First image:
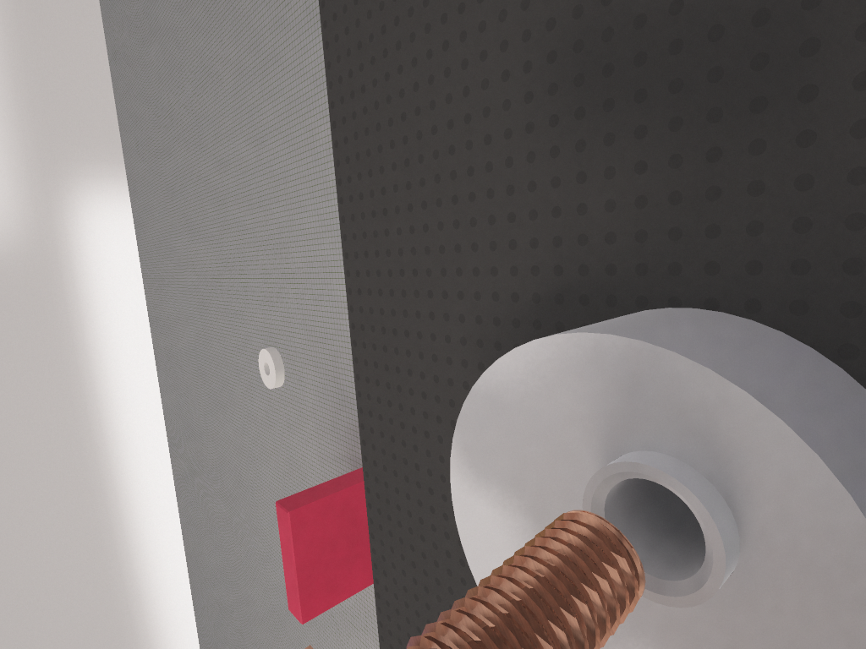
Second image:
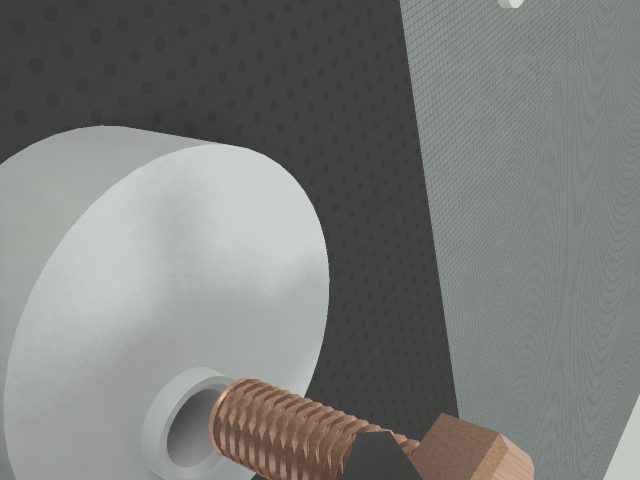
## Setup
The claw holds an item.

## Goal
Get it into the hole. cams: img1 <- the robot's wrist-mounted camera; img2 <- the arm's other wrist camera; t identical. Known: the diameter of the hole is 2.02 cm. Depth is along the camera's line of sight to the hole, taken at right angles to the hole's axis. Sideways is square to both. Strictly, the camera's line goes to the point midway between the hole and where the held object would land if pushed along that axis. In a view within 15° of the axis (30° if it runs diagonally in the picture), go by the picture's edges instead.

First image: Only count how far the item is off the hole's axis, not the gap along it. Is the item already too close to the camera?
No

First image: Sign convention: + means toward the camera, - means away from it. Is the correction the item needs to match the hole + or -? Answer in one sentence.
The correction is +.

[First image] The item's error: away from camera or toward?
Away from the camera.

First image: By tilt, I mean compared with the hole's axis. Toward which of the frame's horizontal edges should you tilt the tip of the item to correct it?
Toward the bottom edge
